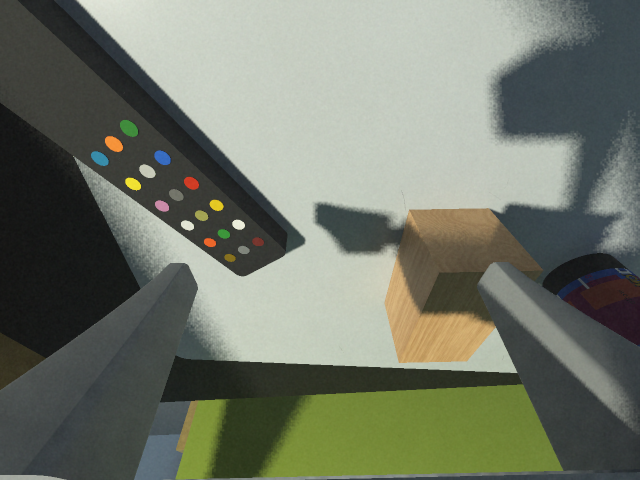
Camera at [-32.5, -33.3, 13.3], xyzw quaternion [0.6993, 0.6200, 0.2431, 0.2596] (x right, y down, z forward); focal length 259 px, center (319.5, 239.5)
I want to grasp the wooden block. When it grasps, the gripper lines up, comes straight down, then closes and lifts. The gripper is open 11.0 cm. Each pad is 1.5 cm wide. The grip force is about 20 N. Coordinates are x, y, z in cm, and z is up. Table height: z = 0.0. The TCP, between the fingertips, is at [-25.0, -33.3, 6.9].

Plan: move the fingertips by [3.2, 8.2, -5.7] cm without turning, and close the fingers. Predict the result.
It's held firmly, and lifts cleanly.

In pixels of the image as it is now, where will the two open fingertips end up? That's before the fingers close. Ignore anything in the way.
[380, 225] and [560, 225]

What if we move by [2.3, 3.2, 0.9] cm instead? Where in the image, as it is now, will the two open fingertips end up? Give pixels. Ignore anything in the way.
[288, 322] and [558, 319]

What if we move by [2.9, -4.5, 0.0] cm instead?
[125, 324] and [365, 322]

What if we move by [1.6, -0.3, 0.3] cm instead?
[200, 308] and [468, 306]

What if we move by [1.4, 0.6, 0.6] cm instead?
[218, 309] and [495, 307]
